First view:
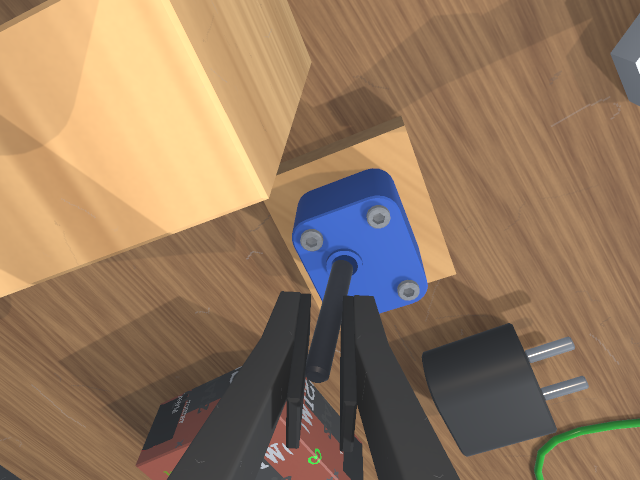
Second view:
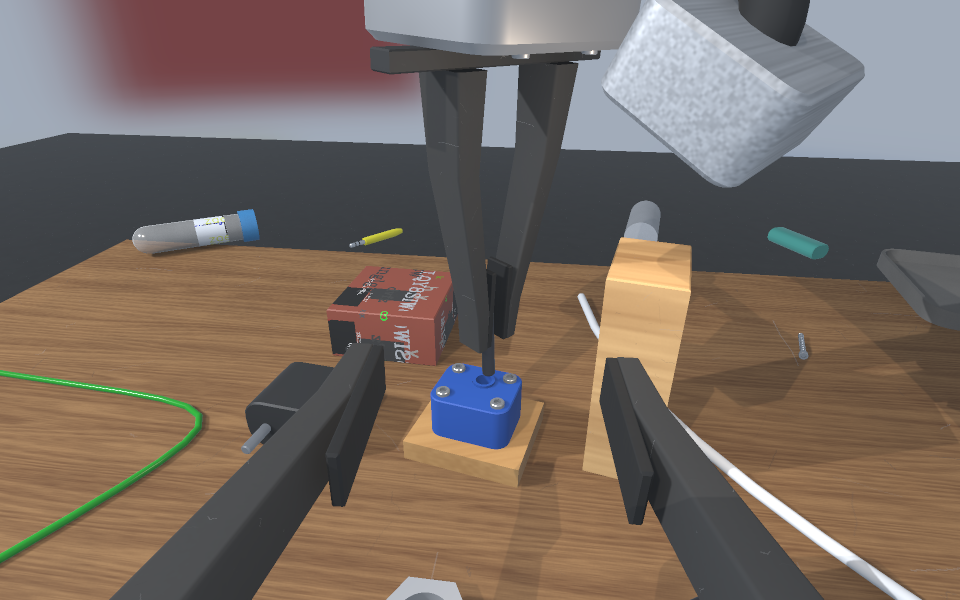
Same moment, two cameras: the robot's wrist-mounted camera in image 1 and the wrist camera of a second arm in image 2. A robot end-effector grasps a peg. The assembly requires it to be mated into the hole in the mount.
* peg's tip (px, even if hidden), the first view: [343, 265]
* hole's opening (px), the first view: [344, 266]
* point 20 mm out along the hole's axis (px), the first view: [344, 312]
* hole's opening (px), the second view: [483, 379]
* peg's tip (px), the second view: [488, 374]
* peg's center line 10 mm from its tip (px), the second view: [488, 352]
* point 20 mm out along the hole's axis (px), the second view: [484, 340]
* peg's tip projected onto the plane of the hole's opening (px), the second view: [488, 381]
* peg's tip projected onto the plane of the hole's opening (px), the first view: [343, 258]

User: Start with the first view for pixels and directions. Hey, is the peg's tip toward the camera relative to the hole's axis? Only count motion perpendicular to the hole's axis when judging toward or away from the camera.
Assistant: yes

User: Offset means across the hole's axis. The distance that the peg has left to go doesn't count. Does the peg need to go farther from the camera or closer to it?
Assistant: Farther from the camera, by 2 mm.

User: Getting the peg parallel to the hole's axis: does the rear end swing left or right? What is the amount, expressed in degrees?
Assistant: 9° right

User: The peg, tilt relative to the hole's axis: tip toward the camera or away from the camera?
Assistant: toward

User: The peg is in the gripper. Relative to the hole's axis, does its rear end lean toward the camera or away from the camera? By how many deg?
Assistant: 11° away
